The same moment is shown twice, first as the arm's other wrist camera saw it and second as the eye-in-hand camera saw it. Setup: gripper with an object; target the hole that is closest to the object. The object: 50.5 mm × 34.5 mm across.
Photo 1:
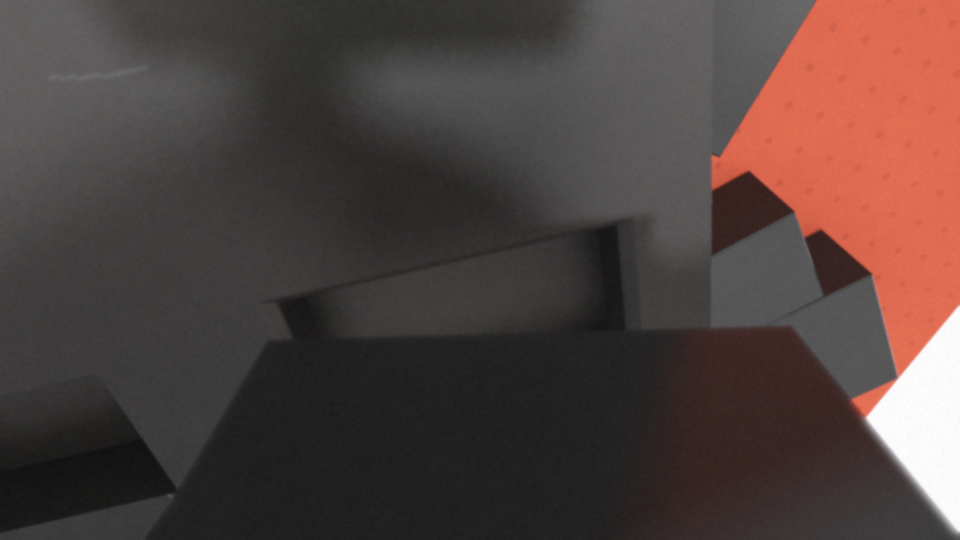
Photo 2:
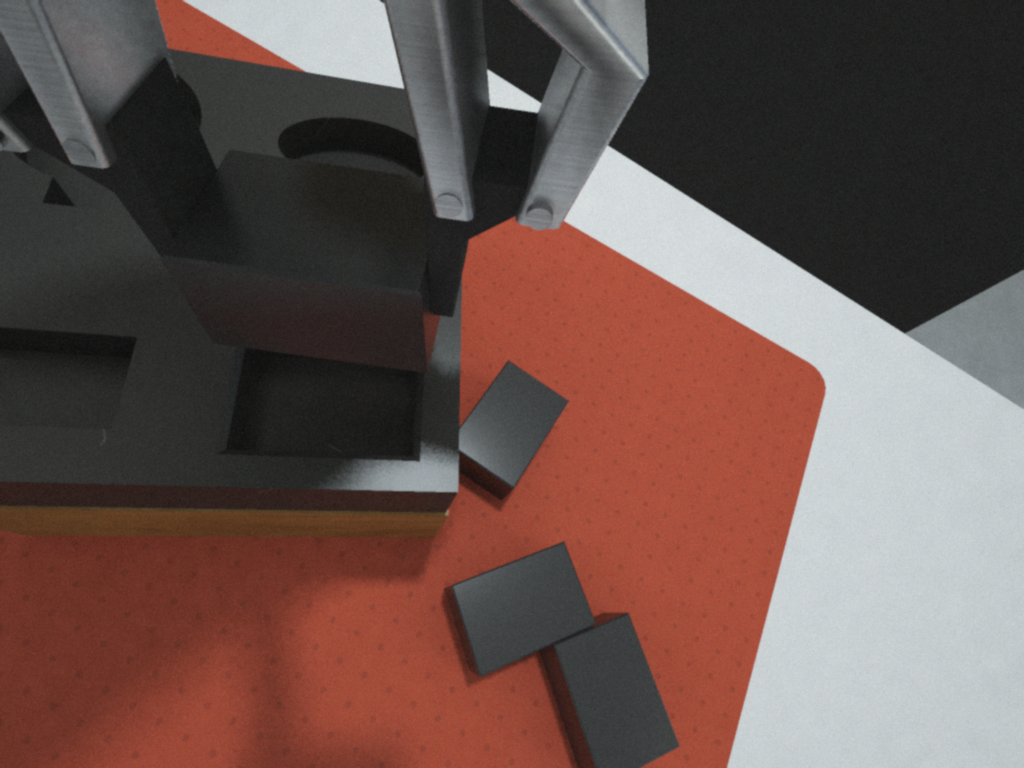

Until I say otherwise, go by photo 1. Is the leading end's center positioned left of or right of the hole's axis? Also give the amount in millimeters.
right, 4.4 mm

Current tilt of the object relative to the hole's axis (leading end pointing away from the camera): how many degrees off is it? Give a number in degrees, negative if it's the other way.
9

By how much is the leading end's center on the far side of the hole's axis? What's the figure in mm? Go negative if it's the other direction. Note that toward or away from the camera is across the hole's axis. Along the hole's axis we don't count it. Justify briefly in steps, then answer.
Photo 1: leading end at (527, 467), hole at (471, 361)
Photo 2: leading end at (341, 304), hole at (328, 393)
Let g be the gap along the axis, d the offset away from photo 1's camera, and s the offset to the right in photo 1
s ≈ 4.4 mm
In photo 1 it looks 12.3 mm out along the axis: 0.66 g + 0.75 d - 0.02 s = 12.3
In photo 2 it looks 21.2 mm out along the axis: 0.38 g - 0.87 d - 0.32 s = 21.2
Solving: g = 32.3 mm, d = -11.9 mm
Final answer: -11.9

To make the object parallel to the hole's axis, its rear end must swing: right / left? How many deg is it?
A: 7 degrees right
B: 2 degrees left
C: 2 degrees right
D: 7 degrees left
A

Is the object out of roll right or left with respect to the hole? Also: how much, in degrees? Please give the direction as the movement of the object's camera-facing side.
right, 9 degrees

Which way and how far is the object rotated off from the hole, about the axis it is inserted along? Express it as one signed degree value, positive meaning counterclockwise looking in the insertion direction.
-9°
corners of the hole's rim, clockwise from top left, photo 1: (275, 310), (621, 231), (635, 403), (347, 469)
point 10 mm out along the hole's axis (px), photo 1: (479, 405)
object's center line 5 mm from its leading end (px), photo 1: (530, 501)
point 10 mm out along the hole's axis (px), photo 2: (325, 380)
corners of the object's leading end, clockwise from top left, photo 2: (267, 244), (448, 270), (425, 371), (218, 343)
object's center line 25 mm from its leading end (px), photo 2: (320, 228)
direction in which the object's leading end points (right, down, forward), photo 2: [-0.09, 0.53, 0.84]
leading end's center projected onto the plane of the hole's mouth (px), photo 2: (348, 358)
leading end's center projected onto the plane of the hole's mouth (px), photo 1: (487, 296)

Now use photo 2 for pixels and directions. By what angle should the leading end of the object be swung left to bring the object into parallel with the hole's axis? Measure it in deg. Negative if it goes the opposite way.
4

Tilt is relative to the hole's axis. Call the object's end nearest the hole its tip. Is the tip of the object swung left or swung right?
It's swung right.
